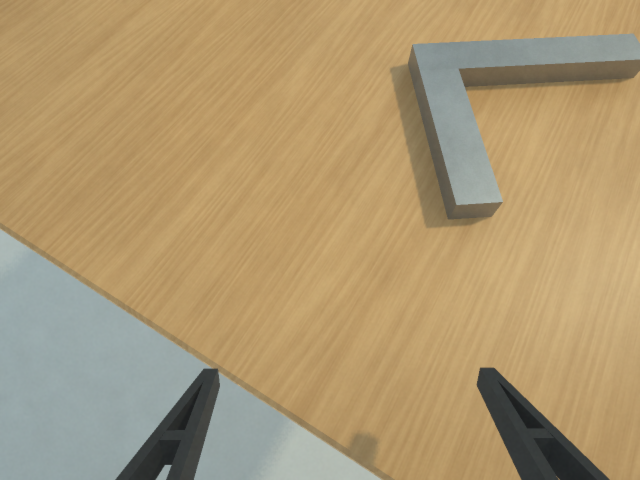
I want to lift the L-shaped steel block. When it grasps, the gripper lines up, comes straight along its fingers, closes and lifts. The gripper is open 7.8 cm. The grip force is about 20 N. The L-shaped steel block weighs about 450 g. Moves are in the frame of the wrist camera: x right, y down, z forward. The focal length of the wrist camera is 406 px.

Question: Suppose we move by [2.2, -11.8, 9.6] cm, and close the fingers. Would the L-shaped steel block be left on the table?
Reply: Yes.

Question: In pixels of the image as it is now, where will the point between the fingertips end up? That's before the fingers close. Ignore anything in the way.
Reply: [377, 96]

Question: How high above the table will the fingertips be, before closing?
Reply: 0.6 cm

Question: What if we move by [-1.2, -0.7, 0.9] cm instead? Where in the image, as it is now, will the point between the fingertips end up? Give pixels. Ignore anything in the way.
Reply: [309, 347]

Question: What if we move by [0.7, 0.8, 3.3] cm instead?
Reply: [362, 369]
